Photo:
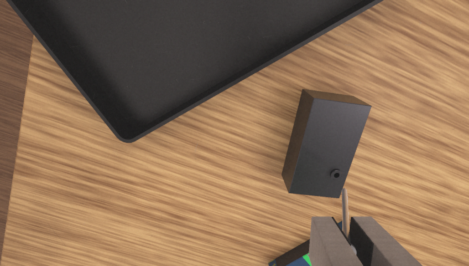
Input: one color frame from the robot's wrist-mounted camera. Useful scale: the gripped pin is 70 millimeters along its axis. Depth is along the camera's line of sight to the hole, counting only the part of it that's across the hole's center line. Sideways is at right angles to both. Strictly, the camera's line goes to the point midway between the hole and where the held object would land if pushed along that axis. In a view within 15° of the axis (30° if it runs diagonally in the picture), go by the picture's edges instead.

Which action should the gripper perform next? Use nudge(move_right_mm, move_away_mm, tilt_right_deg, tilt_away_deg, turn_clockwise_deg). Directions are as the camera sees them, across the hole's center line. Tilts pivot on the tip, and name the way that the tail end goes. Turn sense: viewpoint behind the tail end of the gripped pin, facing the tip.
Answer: nudge(1.1, 1.4, 12, 23, 0)
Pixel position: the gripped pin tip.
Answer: (344, 188)
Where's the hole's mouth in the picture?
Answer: (336, 175)
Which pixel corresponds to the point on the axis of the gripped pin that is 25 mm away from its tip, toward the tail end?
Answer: (344, 204)
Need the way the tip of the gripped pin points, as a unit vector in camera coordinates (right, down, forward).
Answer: [0.36, -0.19, 0.91]
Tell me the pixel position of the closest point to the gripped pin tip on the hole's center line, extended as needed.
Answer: (346, 188)
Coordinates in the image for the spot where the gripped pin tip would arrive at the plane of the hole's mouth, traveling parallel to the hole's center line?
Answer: (334, 174)
